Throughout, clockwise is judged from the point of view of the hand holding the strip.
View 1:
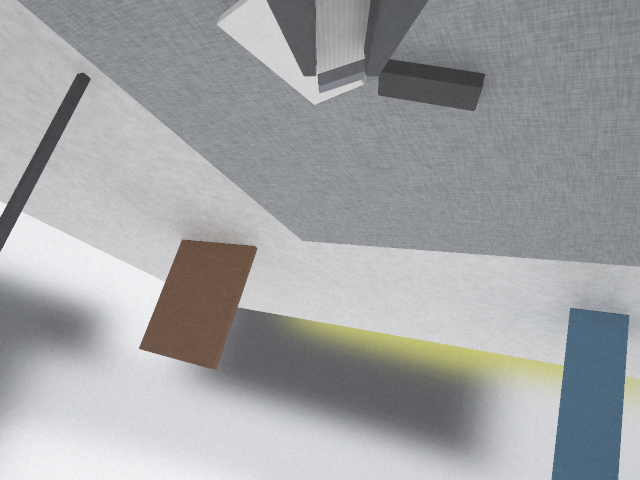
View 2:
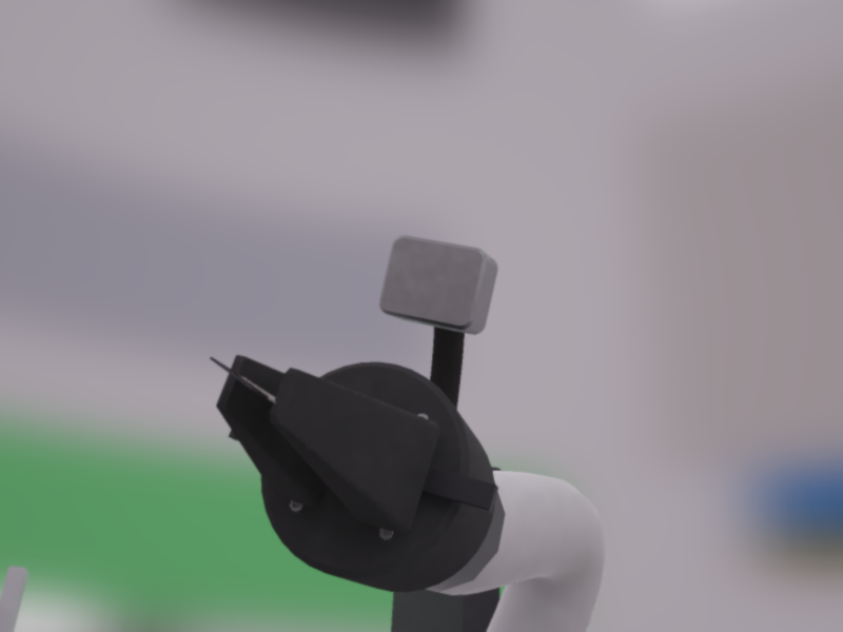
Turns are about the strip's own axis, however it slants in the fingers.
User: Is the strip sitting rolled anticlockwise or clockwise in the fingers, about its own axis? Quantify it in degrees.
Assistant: 19 degrees anticlockwise

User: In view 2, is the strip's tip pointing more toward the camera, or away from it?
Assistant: toward
